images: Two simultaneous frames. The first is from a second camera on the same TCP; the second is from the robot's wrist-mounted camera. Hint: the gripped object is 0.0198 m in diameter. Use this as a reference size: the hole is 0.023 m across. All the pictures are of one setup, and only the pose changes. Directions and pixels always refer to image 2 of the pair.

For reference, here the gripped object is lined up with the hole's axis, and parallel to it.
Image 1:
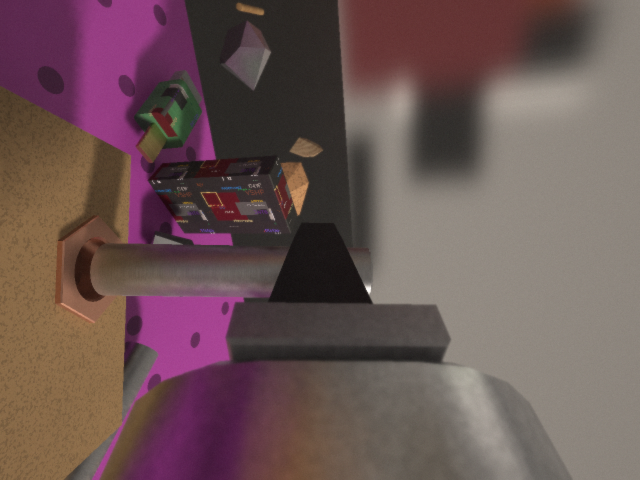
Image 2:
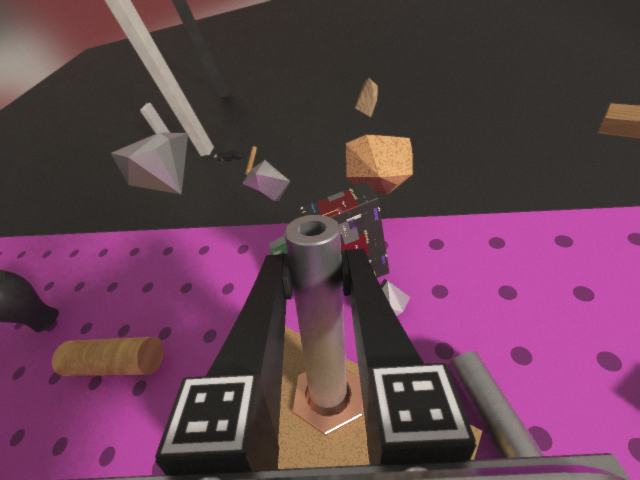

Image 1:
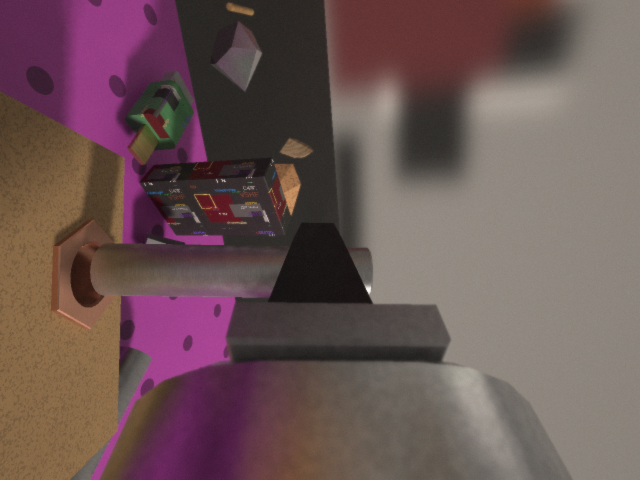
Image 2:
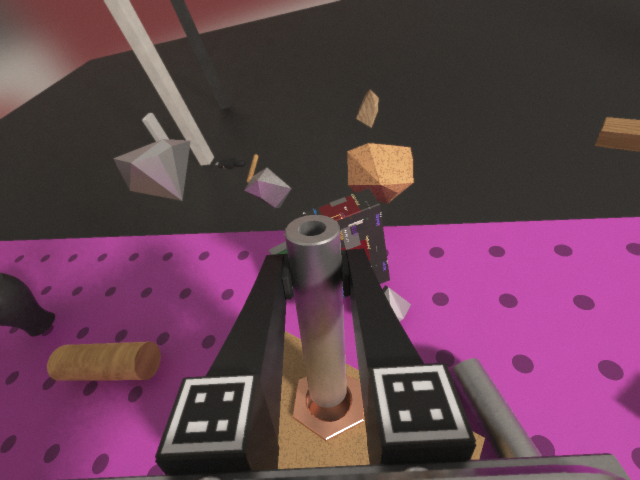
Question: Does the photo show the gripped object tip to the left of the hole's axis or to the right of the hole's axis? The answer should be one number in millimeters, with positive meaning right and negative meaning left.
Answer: 0
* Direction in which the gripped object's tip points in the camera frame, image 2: [0.07, 0.82, 0.56]

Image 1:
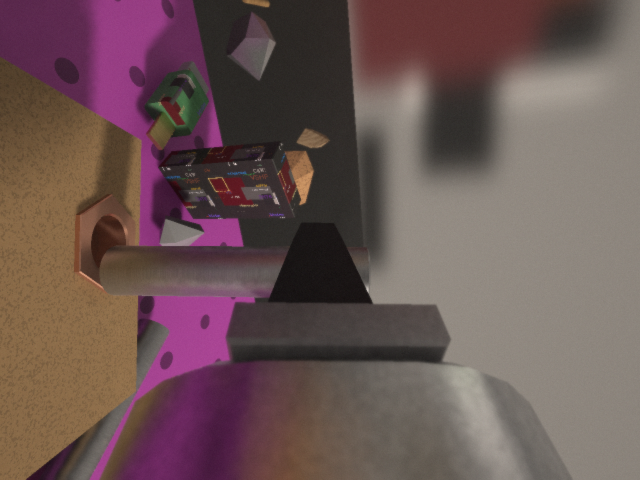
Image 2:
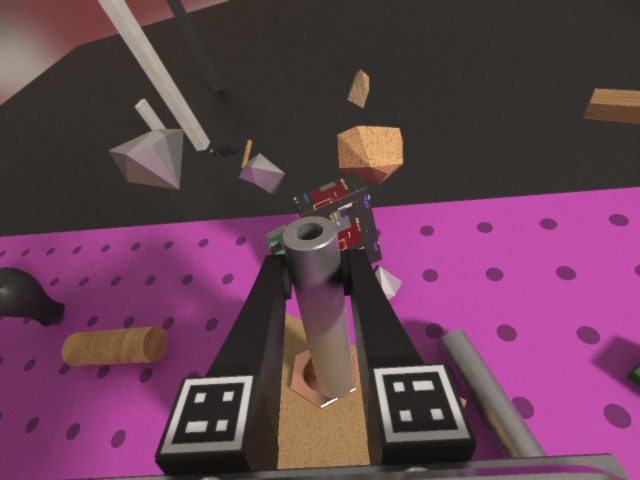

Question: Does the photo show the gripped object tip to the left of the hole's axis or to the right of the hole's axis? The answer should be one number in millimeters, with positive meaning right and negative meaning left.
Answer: 6
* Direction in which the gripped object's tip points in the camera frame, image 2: [0.13, 0.78, 0.61]

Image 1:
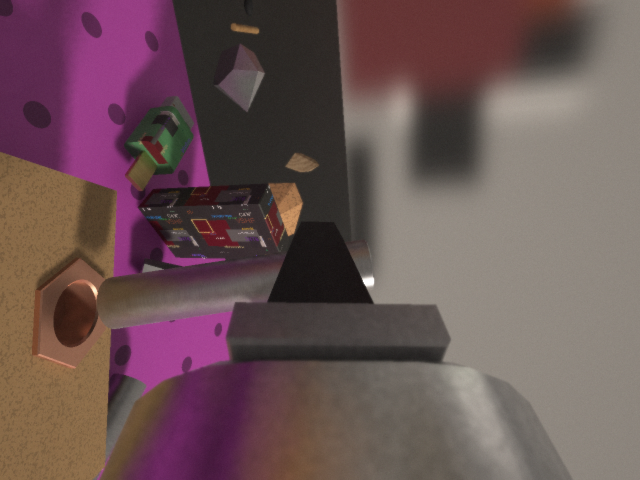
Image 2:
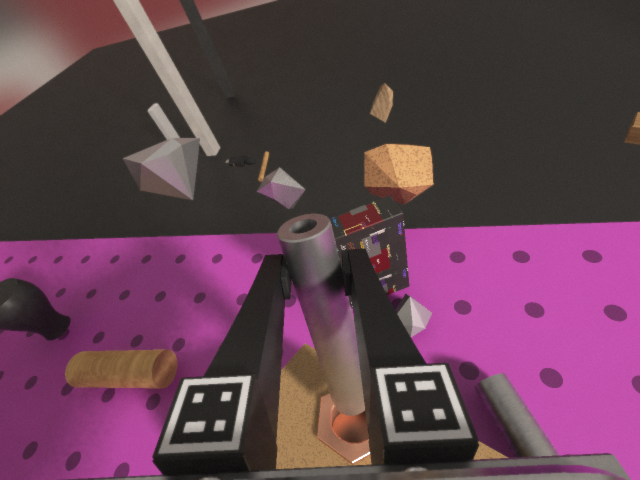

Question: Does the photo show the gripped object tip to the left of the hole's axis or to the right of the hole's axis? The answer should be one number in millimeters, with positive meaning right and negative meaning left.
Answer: -1
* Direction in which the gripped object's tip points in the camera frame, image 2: [0.22, 0.84, 0.49]

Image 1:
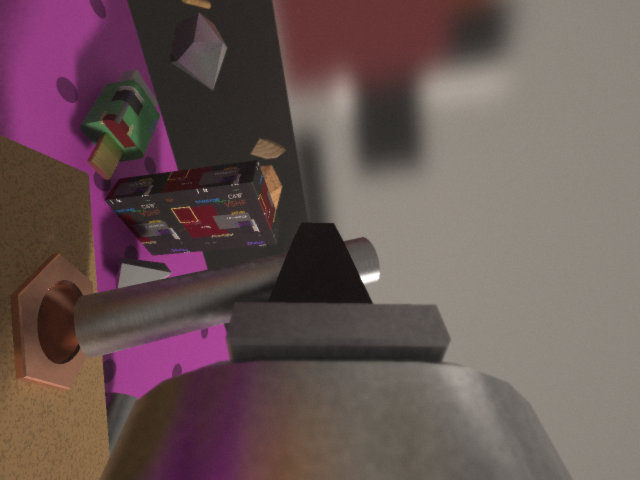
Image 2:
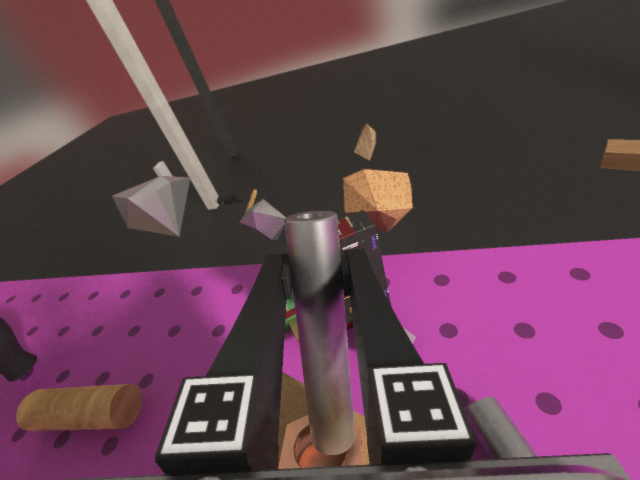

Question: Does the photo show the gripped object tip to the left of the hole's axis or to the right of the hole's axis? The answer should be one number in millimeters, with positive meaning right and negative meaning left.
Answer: 6
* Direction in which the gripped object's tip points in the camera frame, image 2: [0.09, 0.96, 0.25]

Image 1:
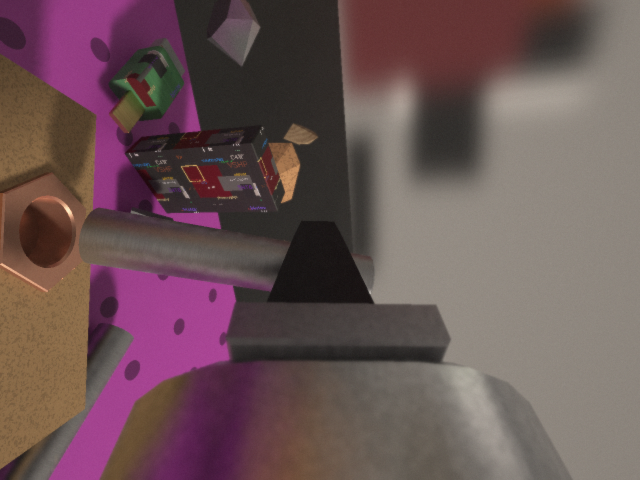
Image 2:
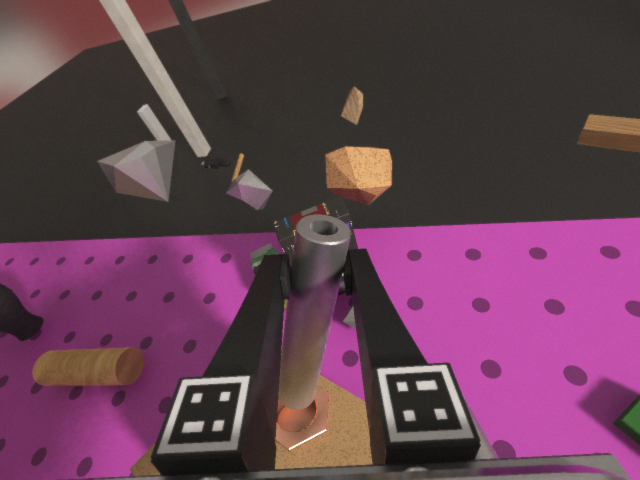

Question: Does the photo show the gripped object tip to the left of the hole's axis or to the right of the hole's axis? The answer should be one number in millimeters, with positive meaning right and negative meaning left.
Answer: 2
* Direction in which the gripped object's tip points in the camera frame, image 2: [-0.13, 0.83, 0.54]
